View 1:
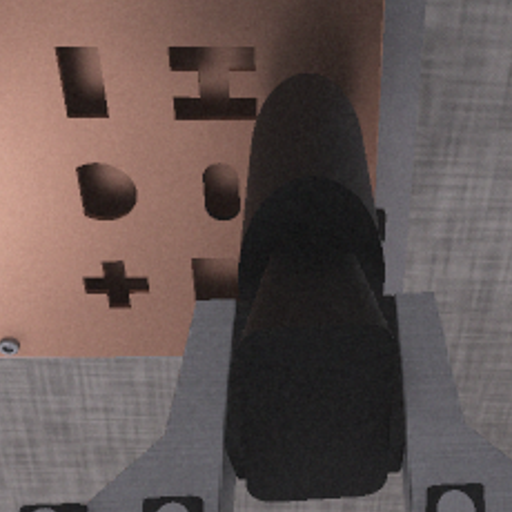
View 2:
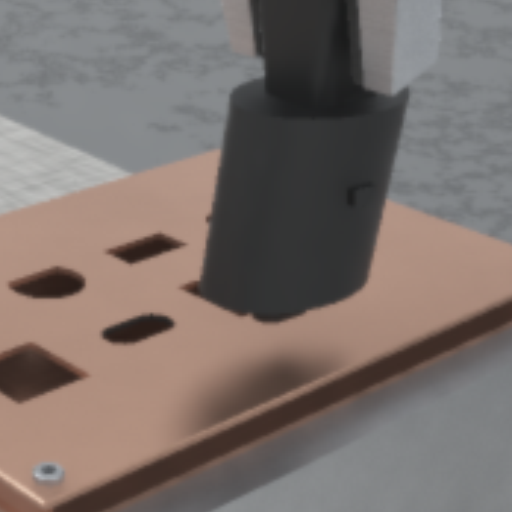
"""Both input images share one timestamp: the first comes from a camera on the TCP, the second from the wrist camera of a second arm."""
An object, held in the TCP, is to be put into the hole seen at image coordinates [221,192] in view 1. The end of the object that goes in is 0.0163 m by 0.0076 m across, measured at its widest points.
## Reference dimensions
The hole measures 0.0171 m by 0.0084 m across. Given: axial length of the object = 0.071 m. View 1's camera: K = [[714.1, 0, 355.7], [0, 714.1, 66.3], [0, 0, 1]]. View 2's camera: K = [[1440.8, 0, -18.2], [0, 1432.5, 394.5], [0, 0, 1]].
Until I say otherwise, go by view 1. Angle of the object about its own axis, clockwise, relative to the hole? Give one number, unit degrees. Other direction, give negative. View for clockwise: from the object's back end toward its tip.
0
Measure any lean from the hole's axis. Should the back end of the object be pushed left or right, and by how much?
Left, 2°
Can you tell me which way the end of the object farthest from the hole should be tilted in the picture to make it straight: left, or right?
Left
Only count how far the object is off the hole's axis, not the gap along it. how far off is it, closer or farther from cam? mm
closer, 20.7 mm
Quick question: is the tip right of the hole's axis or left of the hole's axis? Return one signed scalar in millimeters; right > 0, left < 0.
17.8
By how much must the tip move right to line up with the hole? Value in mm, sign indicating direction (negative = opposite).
-17.8
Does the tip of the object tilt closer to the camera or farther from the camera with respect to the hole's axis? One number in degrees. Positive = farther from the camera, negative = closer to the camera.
3
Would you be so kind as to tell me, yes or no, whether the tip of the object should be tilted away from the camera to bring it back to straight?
No
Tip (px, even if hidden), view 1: [307, 144]
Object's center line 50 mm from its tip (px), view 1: [313, 306]
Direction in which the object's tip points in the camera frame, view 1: [-0.08, -0.41, 0.91]
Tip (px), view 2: [279, 312]
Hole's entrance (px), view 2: [138, 328]
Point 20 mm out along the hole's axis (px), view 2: [143, 237]
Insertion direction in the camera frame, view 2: [0.00, 0.87, 0.49]
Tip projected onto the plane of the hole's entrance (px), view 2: [275, 340]
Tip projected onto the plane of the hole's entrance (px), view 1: [307, 129]
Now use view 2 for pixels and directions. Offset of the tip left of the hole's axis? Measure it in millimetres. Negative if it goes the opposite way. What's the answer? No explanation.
-27.3
